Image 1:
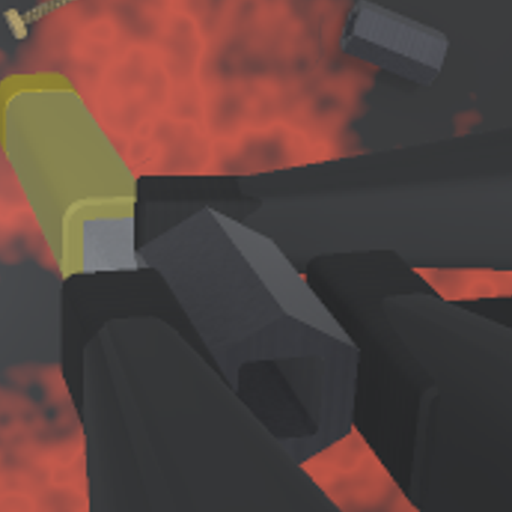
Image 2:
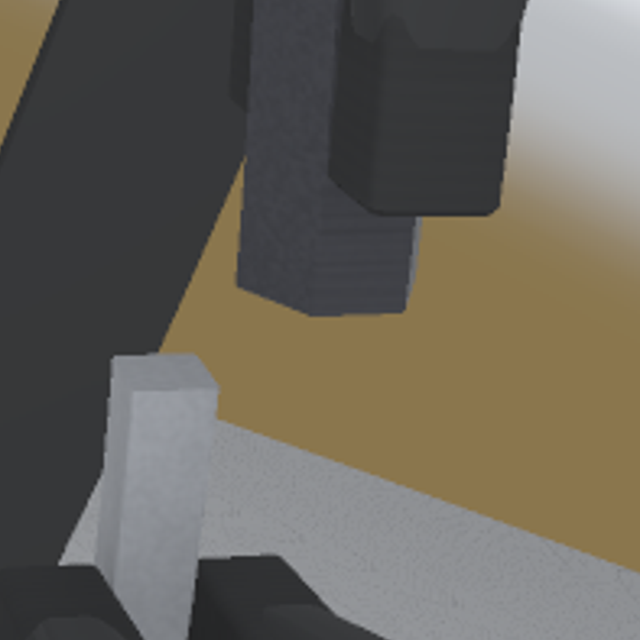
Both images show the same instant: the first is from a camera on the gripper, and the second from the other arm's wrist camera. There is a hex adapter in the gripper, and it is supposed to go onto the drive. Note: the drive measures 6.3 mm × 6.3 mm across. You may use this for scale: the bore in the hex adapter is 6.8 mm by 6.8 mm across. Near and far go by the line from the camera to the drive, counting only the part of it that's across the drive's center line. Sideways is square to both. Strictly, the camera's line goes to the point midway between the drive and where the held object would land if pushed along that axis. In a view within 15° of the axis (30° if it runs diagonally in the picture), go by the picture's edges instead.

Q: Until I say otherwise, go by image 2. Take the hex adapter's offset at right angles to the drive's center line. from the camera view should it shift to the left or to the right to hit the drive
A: to the left
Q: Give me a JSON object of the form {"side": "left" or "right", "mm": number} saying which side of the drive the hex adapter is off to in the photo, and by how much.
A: {"side": "right", "mm": 10.8}
